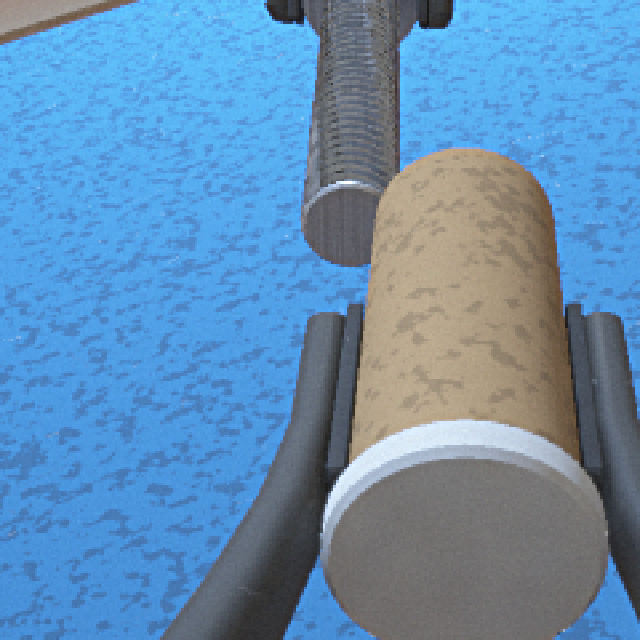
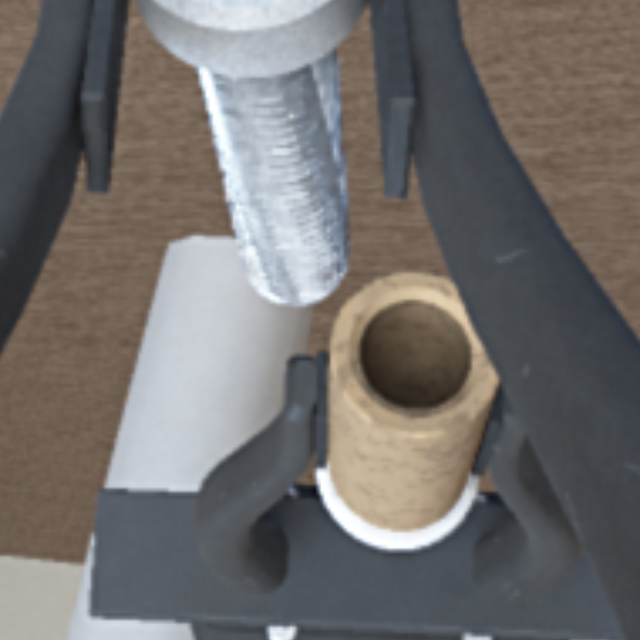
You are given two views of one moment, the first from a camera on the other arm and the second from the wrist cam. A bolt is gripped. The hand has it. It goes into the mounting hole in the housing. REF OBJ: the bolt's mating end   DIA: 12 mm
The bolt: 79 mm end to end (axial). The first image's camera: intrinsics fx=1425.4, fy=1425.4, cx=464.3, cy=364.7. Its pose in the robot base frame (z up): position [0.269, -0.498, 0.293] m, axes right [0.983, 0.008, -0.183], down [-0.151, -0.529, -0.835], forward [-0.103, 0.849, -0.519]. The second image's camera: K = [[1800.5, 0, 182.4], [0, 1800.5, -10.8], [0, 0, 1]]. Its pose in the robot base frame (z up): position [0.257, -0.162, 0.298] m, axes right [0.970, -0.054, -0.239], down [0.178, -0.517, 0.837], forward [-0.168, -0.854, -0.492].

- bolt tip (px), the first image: (350, 227)
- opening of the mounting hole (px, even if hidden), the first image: (464, 227)
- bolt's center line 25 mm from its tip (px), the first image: (355, 130)
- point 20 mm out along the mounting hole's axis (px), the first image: (464, 146)
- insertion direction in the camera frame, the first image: [0.00, 0.57, -0.82]
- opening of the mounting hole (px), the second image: (415, 351)
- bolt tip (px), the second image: (296, 255)
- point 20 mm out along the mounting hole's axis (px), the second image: (425, 292)
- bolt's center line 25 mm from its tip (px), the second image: (284, 174)
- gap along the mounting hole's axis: 11.9 mm
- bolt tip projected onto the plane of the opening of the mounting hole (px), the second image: (297, 291)
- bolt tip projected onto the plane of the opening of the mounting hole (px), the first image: (343, 280)
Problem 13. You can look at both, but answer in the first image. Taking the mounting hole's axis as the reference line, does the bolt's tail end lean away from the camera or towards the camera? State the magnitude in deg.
1.8 degrees towards
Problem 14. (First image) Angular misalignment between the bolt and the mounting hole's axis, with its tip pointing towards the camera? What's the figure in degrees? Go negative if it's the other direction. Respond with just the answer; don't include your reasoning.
-1.8
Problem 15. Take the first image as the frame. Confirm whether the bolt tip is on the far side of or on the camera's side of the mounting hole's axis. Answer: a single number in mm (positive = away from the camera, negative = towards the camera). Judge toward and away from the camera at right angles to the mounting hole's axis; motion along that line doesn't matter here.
7.8
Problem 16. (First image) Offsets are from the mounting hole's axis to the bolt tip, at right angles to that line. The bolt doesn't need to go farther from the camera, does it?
No, it doesn't.
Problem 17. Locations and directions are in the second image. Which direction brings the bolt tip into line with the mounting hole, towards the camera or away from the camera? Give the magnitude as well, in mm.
5.9 mm towards
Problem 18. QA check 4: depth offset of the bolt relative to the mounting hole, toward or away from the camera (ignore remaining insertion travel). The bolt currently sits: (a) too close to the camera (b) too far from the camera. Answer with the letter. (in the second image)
b
